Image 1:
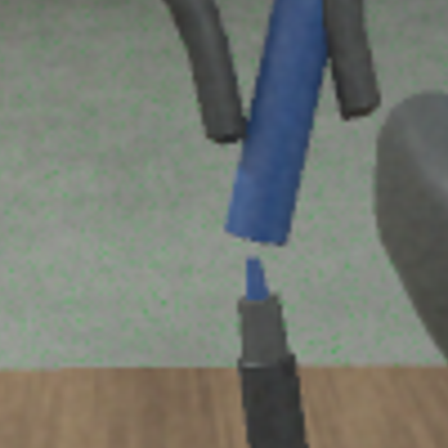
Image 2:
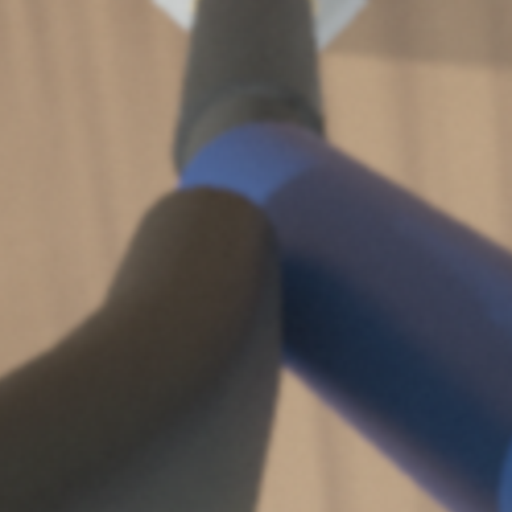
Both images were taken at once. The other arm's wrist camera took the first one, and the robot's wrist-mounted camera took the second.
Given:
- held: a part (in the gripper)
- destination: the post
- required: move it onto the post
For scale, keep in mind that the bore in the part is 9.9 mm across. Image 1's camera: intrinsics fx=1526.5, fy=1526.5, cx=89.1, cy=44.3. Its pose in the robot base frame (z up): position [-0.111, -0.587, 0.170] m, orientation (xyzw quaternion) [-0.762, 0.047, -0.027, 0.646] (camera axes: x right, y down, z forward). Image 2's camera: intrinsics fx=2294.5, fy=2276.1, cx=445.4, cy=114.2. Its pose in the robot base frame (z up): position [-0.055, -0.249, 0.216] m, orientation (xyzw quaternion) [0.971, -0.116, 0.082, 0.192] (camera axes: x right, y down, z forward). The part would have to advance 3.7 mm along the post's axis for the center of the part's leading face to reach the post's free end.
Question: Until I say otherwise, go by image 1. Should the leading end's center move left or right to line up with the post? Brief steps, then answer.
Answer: Leading end at (255, 237), post at (253, 258)
Gap along the axis ≈ 3.7 mm
Pushed straight on, it lands at (258, 256)
Its miss has a component of 5.1 px right
Scale that way ≈ 5.26 px/mm
Offset = 5.1 / 5.26 = 1.0 mm
So: Left
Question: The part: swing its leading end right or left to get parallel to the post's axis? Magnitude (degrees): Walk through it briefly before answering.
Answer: Leading end at (255, 237)
30 mm back along its center line: (288, 84)
If it were straight, that would be at (234, 82)
The difference has a component of 52.8 px right
At about 5.27 px/mm, that's 52.8 / 5.27 = 10.0 mm
Its rear end leans asin(10.0 / 30) = 19° that way, so its leading end points left
So: Right, 19°
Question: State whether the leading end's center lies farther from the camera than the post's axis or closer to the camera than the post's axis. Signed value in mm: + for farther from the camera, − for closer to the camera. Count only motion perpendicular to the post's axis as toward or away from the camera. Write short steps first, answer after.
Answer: Image 1: leading end at (255, 237), post at (253, 258)
Image 2: leading end at (261, 216), post at (248, 226)
Let g be the gap along the axis, d the offset away from image 1's camera, and s the offset to the right in image 1
s ≈ 1.0 mm
In image 1 it looks 4.0 mm out along the axis: 0.98 g + 0.17 d = 4.0
In image 2 it looks -0.7 mm out along the axis: 0.29 g - 0.96 d - 0.08 s = -0.7
Solving: g = 3.8 mm, d = 1.8 mm
So: 1.8
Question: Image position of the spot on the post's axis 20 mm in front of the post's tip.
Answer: (239, 154)
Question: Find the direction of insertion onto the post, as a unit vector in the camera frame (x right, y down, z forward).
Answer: [0.13, 0.99, 0.02]
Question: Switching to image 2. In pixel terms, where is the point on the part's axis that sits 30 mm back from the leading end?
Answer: (456, 358)
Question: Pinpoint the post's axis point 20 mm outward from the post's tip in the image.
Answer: (245, 327)
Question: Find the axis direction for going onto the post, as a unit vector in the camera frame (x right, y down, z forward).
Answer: [-0.08, -0.24, 0.97]
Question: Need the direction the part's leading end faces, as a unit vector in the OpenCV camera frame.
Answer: [-0.40, -0.20, 0.89]
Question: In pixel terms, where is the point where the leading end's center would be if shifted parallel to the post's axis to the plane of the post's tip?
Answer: (261, 200)
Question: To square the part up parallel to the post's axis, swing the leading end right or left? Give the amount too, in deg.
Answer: Right, 19°
